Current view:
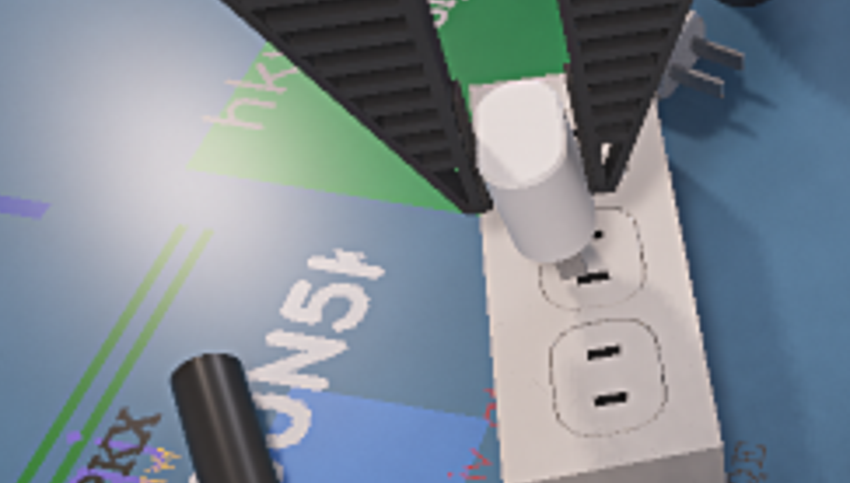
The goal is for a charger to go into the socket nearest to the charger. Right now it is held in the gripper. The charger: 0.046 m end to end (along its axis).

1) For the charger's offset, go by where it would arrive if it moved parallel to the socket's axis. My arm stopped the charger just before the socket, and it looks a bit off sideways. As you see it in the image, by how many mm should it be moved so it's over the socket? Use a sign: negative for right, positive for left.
-4 mm
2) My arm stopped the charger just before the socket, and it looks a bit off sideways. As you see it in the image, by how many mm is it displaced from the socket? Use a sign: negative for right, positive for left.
+4 mm
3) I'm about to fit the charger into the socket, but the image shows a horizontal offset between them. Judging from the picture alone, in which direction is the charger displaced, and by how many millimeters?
Left, 4 mm.
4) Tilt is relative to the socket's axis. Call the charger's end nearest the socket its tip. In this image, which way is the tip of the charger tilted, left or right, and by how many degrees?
Right, 7 degrees
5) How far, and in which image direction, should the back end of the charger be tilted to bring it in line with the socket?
7° to the right
